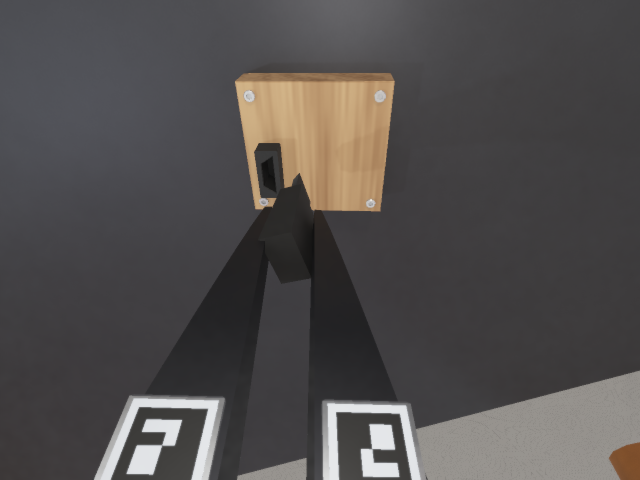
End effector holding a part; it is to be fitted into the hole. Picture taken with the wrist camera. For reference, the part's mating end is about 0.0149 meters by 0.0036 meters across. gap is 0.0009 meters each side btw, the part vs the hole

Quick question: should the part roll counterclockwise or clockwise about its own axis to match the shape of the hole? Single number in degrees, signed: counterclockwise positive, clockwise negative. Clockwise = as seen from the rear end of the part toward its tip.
-16
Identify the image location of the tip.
(301, 188)
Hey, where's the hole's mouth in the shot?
(268, 175)
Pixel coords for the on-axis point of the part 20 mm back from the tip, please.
(295, 213)
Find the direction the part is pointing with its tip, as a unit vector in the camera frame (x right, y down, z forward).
[0.05, -0.61, 0.79]
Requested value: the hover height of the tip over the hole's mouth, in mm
10.4
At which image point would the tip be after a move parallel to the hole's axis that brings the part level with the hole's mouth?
(303, 177)
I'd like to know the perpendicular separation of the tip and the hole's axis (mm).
16.2
